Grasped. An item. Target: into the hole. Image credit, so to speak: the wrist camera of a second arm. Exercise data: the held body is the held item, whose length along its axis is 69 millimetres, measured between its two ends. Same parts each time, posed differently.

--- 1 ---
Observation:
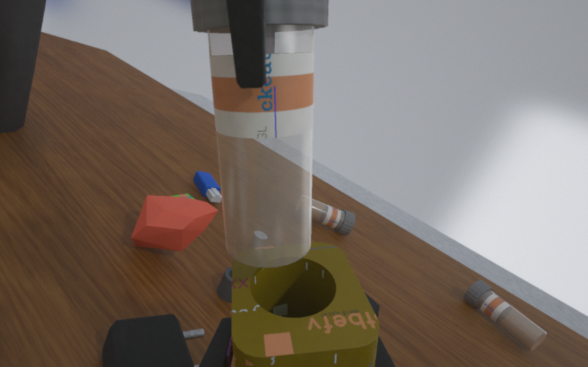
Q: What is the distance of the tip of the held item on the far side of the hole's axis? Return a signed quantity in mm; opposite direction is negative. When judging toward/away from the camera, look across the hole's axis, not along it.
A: 2.7
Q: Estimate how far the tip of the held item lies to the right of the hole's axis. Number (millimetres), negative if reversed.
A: -6.6
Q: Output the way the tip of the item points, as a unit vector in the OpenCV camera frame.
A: [0.03, 0.94, 0.33]

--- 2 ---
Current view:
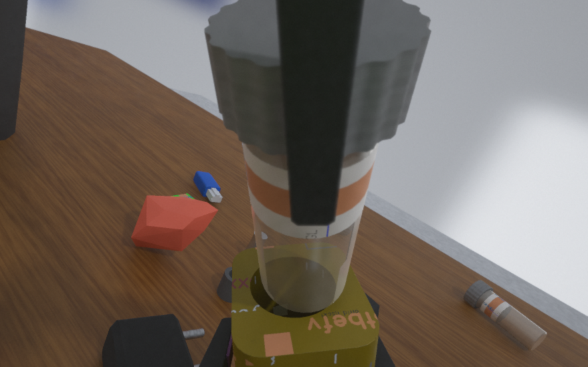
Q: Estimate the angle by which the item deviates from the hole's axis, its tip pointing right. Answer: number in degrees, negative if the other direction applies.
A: -1
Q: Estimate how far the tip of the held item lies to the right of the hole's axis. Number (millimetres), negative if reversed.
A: 2.8
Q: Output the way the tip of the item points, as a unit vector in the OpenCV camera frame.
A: [0.05, 0.72, 0.69]

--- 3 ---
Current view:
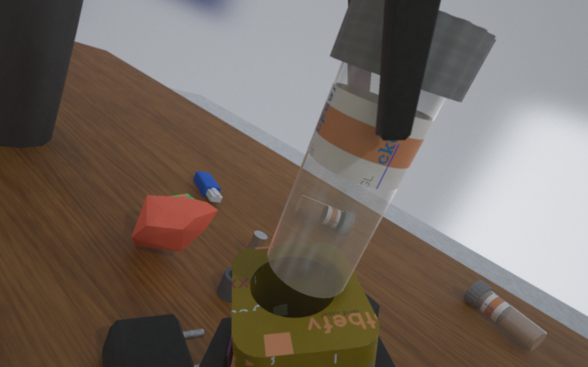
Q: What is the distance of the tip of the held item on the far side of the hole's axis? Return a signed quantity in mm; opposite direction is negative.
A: 2.5
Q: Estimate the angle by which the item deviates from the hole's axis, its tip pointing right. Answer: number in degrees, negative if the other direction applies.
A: -20
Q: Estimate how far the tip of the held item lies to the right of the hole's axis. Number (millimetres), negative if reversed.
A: 3.7
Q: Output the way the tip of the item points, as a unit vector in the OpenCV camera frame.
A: [-0.30, 0.88, 0.38]

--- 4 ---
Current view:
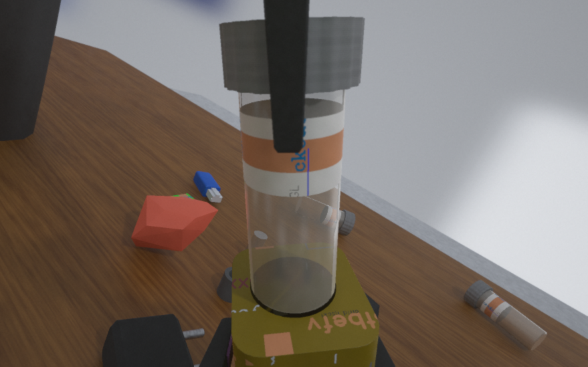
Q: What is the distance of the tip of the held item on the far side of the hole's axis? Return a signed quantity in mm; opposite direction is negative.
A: 0.0
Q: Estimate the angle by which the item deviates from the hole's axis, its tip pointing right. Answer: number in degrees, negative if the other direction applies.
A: 0
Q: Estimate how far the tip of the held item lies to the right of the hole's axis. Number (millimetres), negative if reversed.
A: 0.0
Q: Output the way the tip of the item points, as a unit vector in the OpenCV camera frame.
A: [0.04, 0.93, 0.37]

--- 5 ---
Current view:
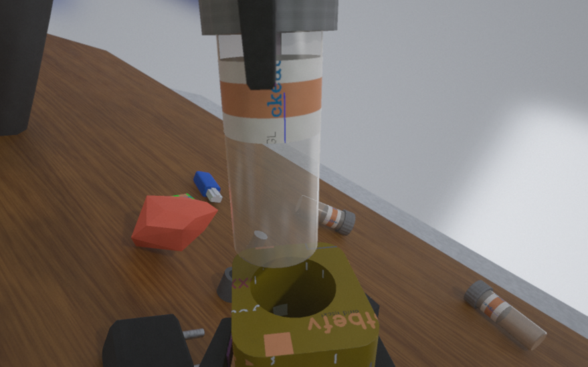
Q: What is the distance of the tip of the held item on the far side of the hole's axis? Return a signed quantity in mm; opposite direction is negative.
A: 4.2
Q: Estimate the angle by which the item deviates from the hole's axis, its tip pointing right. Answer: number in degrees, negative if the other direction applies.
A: 0
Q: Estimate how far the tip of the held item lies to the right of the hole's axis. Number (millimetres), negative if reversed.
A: -4.7
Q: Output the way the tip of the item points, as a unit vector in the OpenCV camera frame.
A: [0.04, 0.93, 0.37]

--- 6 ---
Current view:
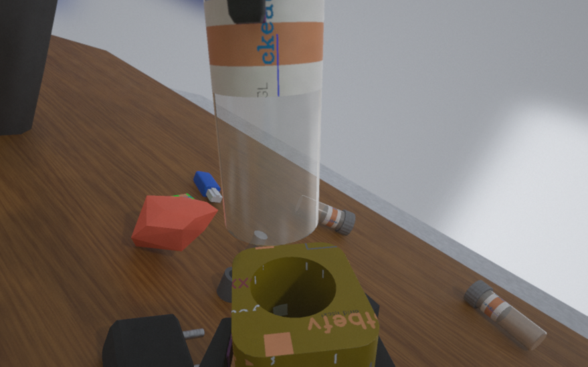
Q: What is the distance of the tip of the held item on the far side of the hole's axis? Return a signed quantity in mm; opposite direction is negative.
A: -1.7
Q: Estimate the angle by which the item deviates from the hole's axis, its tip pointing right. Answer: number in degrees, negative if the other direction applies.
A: 0
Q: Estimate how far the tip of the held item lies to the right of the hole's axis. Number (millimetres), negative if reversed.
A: -5.4
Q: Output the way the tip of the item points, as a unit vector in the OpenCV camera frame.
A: [0.04, 0.93, 0.37]
